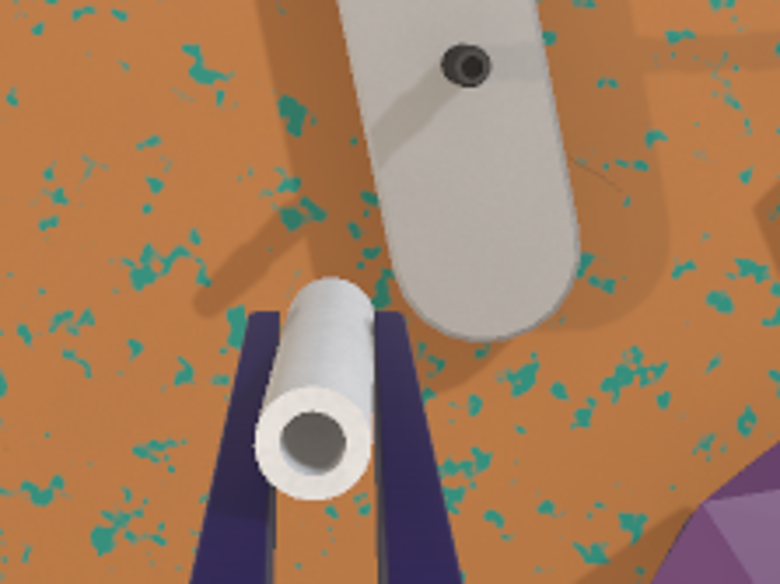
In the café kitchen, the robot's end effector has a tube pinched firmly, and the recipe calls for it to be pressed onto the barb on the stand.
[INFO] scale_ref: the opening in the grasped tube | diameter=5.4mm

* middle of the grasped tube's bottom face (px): (331, 320)
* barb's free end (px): (472, 67)
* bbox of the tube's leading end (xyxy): [287, 277, 374, 363]
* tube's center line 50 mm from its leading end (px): (314, 432)
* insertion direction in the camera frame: [0.04, -0.18, 0.98]
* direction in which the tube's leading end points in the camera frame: [0.06, -0.22, 0.97]

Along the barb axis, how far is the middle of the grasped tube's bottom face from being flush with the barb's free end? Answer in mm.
Unclear from nearly end-on: roughly 11 to 35 mm. A side view would settle it.
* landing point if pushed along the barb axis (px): (332, 300)

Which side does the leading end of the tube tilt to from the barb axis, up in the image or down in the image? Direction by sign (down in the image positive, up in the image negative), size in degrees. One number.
-2

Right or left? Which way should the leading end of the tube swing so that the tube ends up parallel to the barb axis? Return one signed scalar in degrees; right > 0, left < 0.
-1

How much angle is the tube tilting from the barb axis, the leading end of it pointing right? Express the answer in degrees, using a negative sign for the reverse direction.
1

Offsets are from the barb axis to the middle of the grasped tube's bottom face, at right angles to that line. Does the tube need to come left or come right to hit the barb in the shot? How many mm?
Right, 16 mm

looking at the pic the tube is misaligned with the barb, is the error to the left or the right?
to the left

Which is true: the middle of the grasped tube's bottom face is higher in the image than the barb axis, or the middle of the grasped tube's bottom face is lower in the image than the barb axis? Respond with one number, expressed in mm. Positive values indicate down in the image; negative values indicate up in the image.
27
